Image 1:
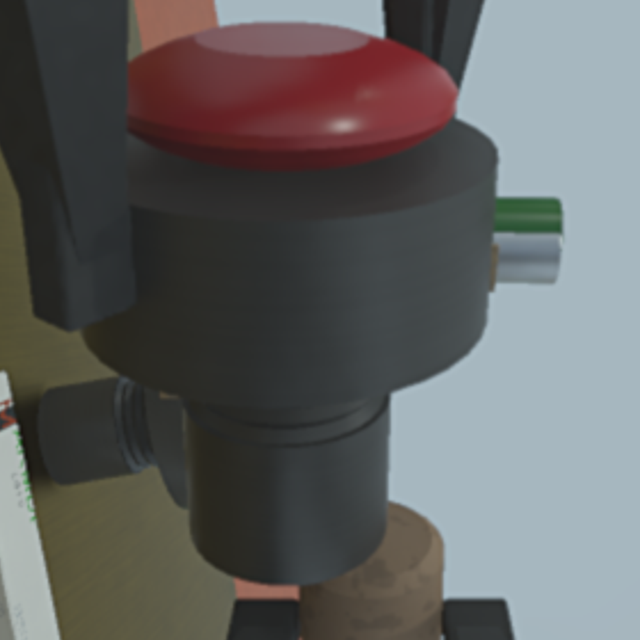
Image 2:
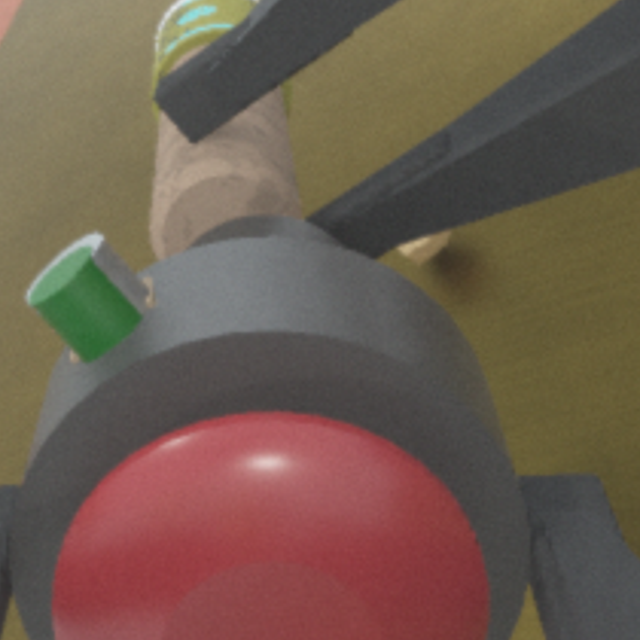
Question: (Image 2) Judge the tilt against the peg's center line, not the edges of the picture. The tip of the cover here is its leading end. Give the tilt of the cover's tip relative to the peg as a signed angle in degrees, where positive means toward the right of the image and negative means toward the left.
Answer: +1.8°
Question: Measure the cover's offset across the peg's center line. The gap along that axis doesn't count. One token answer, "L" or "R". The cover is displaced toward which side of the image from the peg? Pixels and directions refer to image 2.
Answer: R
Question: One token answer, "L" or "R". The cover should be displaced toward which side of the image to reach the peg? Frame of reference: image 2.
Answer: L
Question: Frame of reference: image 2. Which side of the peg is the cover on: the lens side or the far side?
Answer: the far side
